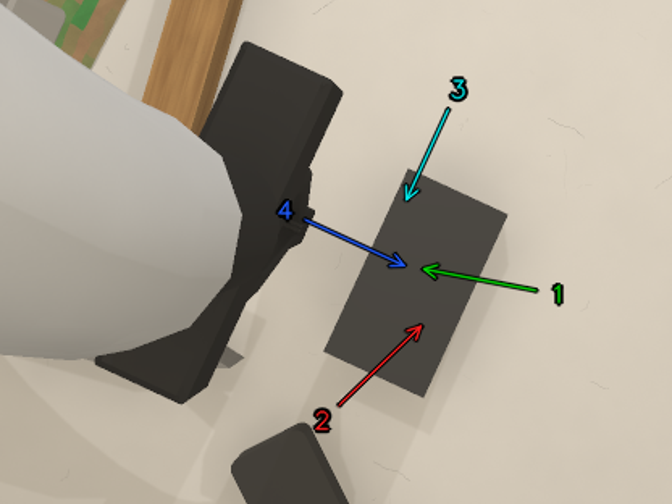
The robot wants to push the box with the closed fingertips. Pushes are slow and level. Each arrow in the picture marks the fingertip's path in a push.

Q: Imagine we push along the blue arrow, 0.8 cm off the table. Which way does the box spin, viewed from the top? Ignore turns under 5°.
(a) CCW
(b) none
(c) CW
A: b
